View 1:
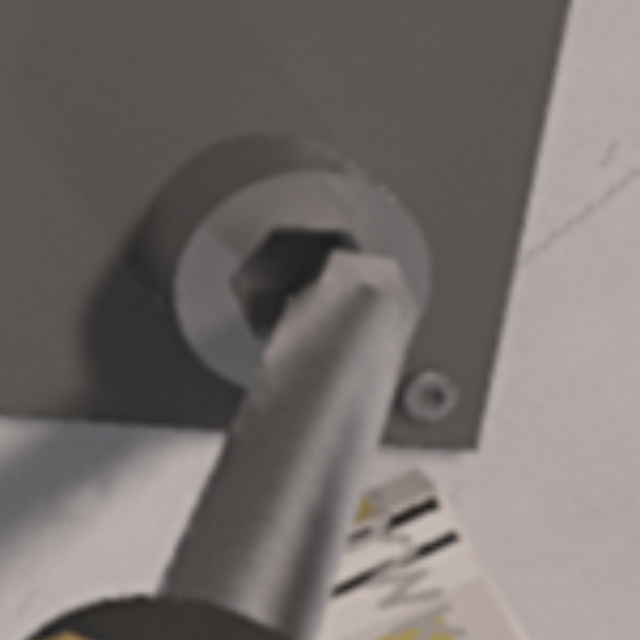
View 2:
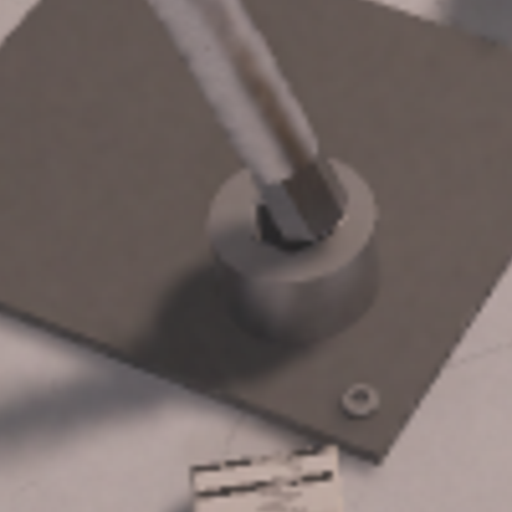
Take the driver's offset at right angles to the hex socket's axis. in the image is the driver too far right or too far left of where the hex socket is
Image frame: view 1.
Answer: too far right

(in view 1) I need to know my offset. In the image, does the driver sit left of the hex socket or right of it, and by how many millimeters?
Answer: Right of it, 3.8 mm

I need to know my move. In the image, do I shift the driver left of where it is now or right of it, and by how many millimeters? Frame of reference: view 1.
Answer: Left of it, 3.8 mm

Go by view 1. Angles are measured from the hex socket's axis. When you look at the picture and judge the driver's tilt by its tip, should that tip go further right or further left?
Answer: The tip should go further left.

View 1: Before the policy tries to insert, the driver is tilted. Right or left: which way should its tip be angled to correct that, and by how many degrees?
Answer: Left, 23 degrees

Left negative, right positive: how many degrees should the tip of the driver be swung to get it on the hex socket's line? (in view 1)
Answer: -23°
